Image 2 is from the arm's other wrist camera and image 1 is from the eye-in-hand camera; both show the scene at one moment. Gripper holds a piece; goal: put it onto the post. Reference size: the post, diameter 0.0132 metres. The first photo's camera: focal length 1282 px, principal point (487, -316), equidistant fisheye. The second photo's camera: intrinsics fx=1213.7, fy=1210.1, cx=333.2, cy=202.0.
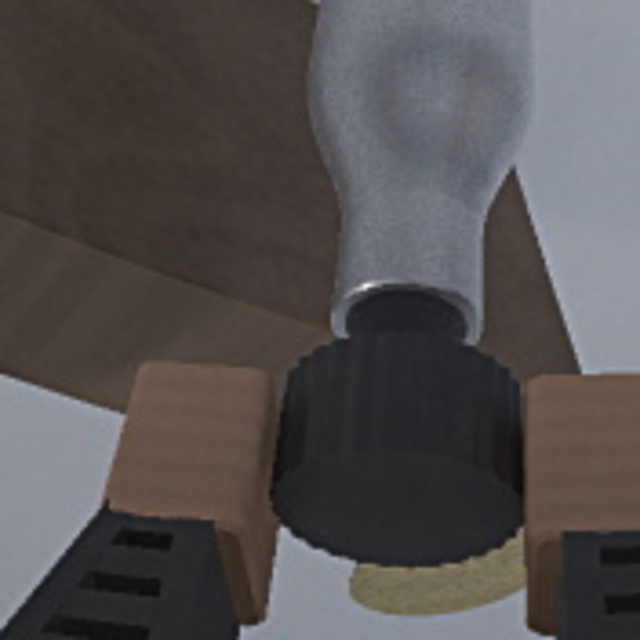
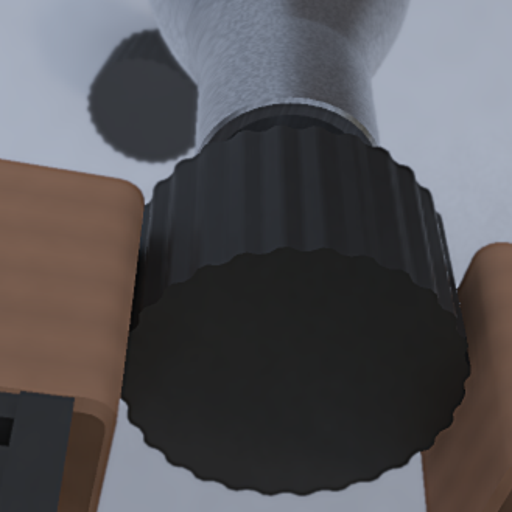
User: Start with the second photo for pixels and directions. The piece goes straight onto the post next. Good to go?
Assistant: Yes. It's lined up and straight, so slide it straight on.
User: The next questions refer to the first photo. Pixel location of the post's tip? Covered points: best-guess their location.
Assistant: (406, 327)
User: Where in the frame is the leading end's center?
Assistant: (403, 400)
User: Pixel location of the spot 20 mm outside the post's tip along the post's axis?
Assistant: (395, 519)
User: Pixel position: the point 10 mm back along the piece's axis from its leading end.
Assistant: (398, 499)
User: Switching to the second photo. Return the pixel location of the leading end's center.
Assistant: (289, 254)
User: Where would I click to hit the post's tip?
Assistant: (289, 180)
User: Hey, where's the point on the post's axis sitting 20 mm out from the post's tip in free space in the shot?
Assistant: (298, 390)
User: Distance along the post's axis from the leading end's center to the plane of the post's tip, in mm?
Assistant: 8 mm
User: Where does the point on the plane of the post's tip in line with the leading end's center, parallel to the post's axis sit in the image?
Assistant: (286, 180)
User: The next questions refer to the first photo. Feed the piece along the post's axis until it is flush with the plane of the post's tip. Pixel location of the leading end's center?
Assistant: (408, 327)
